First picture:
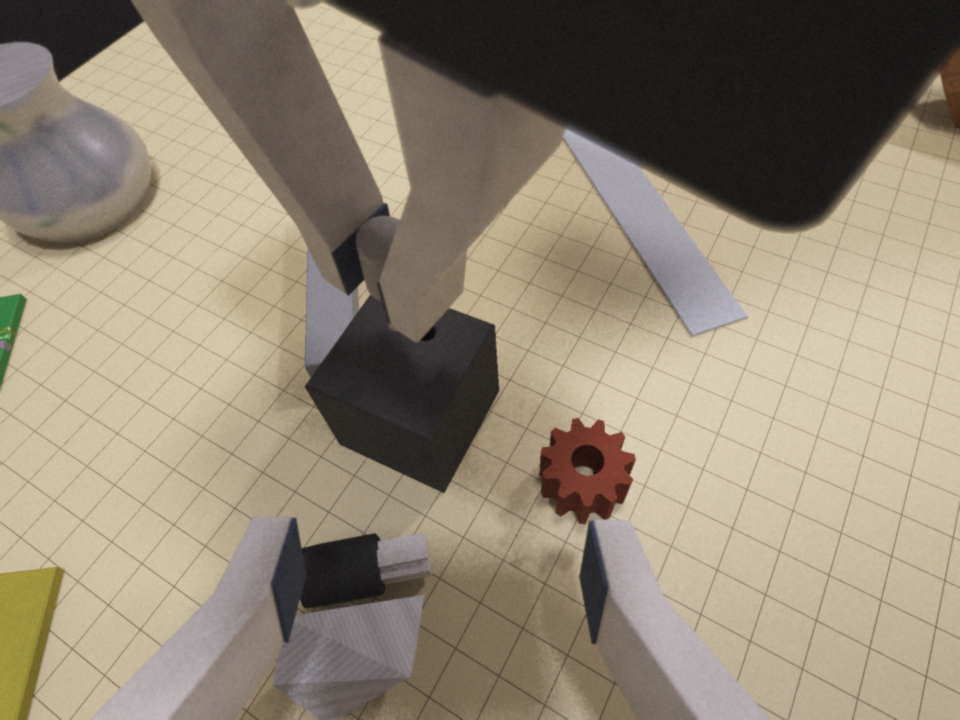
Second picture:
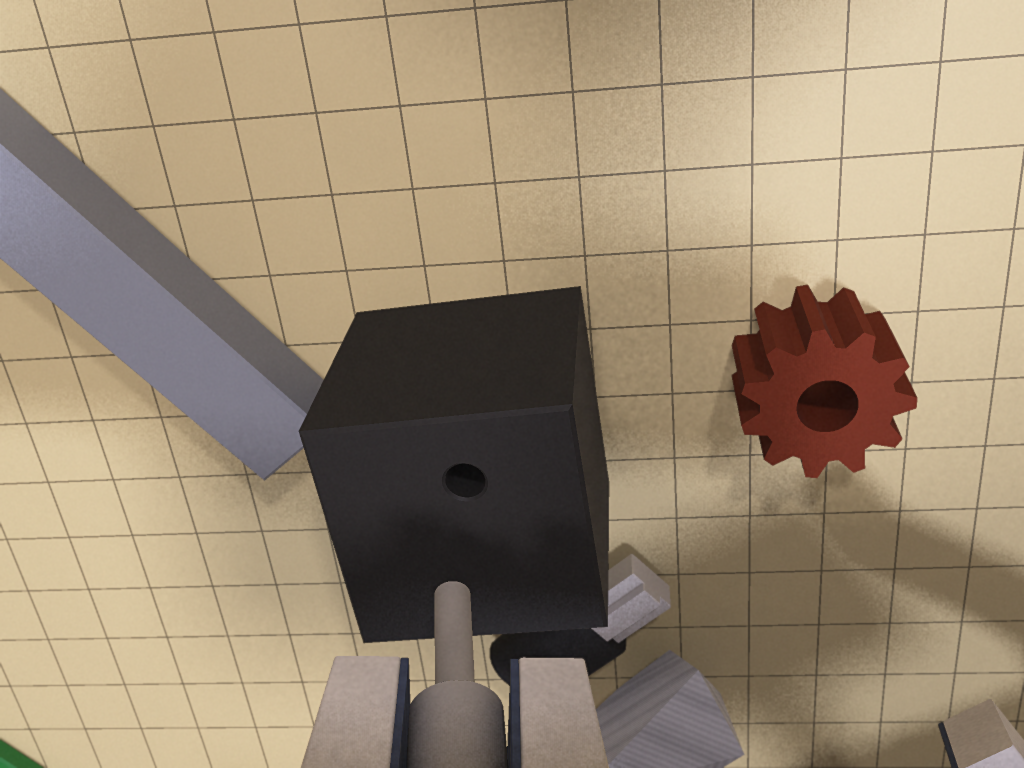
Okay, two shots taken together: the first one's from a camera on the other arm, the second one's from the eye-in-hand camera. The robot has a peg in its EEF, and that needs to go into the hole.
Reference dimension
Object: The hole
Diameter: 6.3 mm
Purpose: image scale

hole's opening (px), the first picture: (425,331)
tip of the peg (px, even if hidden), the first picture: (397,324)
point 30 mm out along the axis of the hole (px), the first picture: (410,268)
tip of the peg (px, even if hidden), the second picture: (452,591)
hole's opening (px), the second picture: (464,482)
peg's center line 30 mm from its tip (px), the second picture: (457,759)
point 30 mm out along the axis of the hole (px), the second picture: (436,613)
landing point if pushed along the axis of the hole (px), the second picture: (464,530)
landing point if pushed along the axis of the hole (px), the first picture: (405,352)
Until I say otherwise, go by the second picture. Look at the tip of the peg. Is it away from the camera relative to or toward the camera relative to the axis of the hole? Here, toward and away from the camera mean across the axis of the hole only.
away
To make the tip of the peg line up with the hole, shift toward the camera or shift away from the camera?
toward
